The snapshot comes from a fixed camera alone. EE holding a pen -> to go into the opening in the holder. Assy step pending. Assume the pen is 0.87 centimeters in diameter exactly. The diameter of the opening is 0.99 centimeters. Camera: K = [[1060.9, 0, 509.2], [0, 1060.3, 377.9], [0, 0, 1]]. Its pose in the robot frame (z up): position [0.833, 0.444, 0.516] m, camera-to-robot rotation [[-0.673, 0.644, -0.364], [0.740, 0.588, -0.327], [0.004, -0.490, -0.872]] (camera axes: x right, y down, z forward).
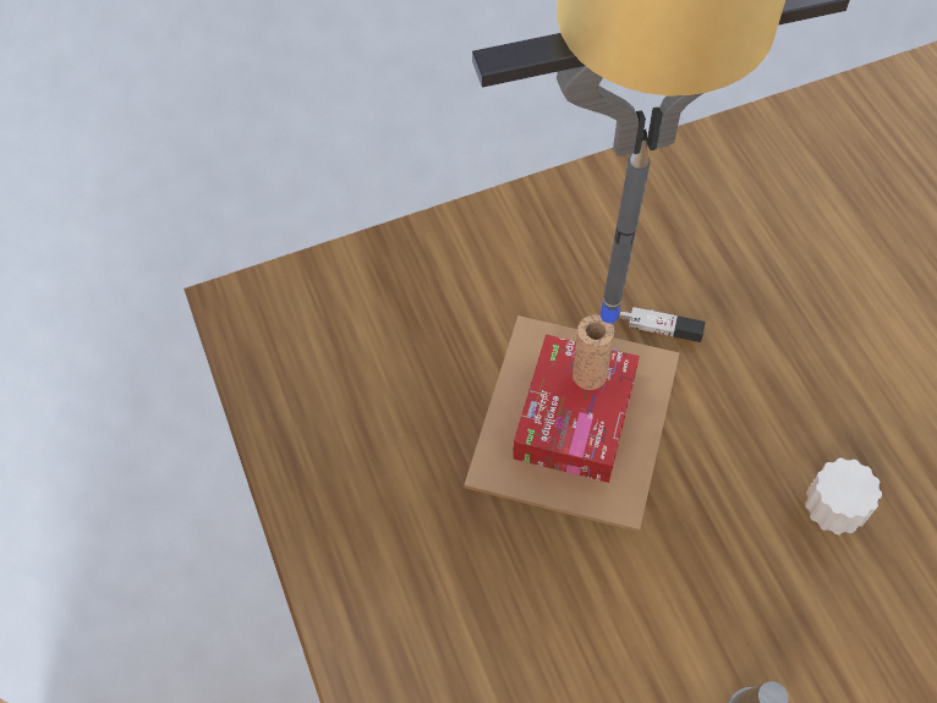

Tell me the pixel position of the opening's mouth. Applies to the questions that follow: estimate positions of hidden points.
(596, 330)
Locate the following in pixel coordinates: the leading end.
(608, 316)
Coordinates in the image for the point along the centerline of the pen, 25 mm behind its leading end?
(614, 288)
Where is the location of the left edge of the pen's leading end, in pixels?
(602, 315)
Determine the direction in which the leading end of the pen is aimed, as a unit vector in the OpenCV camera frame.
[-0.02, 0.47, 0.88]
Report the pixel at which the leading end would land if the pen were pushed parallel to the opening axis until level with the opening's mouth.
(607, 326)
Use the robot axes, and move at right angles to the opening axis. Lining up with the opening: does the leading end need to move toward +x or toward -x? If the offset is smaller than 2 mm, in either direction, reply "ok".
+x
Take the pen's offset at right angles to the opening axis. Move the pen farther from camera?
No
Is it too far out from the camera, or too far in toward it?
Too far out from the camera, 3.2 mm.
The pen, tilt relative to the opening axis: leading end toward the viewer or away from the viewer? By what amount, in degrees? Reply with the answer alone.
away, 1 degree
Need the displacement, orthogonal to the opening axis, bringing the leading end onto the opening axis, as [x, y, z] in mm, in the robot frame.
[5.5, -2.7, 0.0]
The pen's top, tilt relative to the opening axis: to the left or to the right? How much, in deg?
right, 1 degree
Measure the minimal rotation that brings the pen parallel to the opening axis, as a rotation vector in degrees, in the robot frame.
[1, 0, 0]
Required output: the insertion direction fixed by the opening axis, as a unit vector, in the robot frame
[0.00, 0.00, -1.00]
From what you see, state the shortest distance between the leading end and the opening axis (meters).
0.0062 m
